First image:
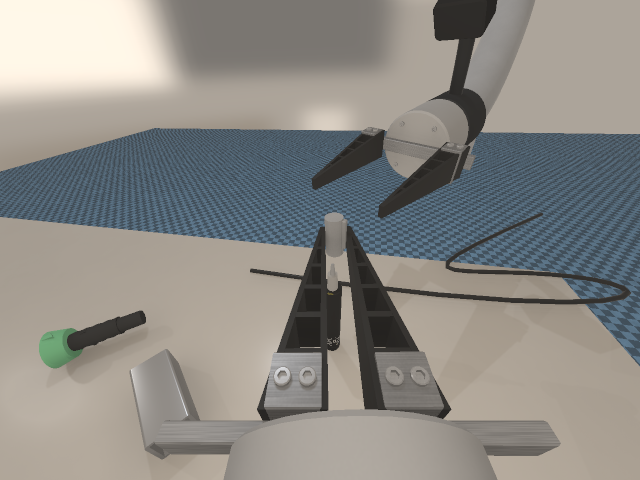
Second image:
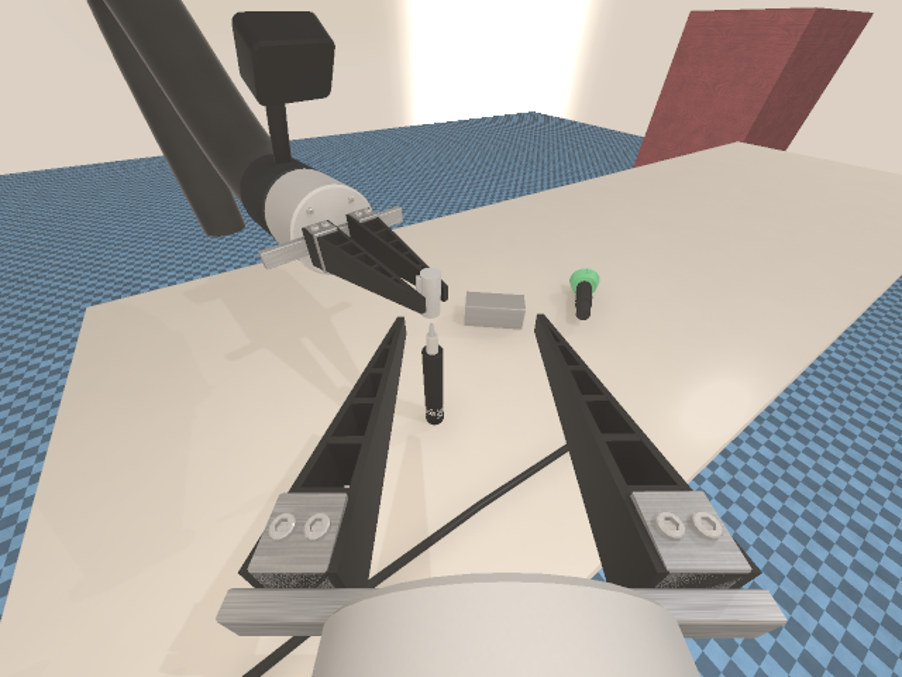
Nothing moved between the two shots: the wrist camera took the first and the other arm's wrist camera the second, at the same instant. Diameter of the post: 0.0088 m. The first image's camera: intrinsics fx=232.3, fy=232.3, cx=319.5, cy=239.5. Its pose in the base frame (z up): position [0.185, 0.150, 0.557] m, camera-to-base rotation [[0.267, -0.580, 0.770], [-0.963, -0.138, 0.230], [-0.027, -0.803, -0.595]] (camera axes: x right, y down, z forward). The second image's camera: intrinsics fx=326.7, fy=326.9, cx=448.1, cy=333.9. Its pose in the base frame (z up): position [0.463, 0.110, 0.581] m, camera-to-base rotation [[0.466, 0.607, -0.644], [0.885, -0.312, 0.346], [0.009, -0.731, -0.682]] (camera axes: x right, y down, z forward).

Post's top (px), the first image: (332, 264)
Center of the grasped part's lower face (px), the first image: (334, 252)
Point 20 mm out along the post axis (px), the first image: (332, 243)
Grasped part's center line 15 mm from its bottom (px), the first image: (334, 235)
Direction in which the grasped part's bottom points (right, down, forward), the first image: [0.05, 0.82, 0.58]
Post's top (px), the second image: (431, 324)
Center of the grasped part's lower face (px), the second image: (430, 312)
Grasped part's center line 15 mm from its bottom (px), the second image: (430, 293)
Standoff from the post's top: 11.4 mm
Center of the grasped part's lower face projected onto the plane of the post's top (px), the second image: (430, 325)
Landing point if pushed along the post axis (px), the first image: (334, 263)
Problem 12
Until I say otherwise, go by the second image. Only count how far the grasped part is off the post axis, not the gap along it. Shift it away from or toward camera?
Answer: Away
